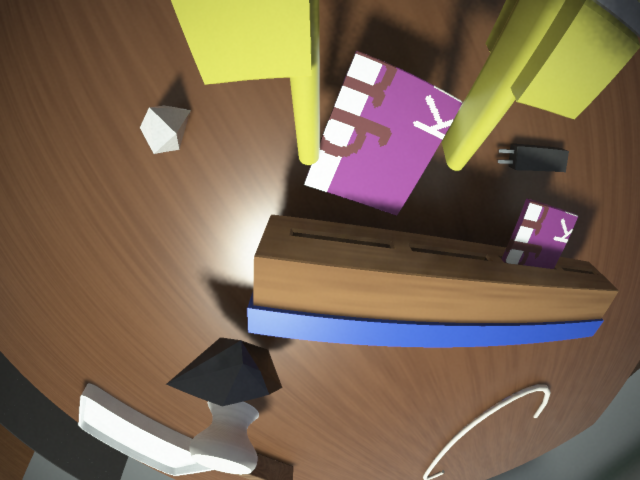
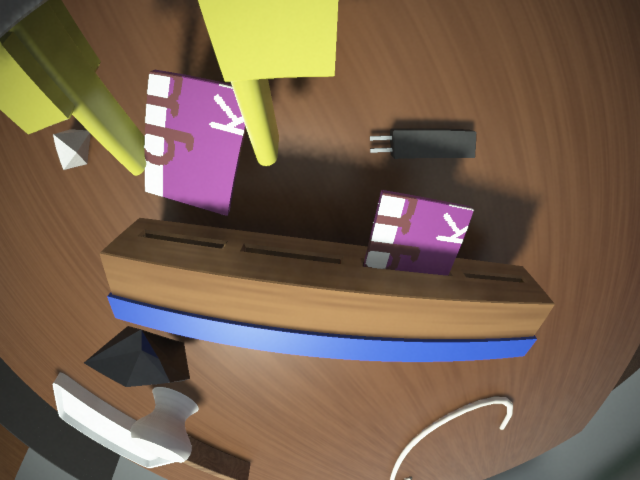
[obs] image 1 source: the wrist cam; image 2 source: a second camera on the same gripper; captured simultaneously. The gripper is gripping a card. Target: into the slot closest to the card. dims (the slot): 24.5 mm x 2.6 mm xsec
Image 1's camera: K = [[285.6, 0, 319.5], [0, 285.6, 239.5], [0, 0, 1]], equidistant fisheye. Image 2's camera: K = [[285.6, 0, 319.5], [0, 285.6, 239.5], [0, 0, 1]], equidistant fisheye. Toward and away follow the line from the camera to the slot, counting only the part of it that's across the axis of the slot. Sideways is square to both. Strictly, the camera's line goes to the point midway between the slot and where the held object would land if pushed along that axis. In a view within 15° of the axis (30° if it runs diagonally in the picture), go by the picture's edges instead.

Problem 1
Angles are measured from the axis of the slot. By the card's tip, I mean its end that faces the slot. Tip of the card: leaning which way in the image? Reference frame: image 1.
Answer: Left

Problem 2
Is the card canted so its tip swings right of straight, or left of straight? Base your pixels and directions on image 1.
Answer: Left

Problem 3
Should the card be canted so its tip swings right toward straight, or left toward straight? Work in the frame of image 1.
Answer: Right

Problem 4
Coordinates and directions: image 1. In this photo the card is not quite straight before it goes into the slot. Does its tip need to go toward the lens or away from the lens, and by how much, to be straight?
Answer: Toward the lens, 10.2°

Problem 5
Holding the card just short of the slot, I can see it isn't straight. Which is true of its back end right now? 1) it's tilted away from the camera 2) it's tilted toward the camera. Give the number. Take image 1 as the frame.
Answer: 2

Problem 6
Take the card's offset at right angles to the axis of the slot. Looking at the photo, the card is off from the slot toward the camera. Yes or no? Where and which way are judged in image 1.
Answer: No
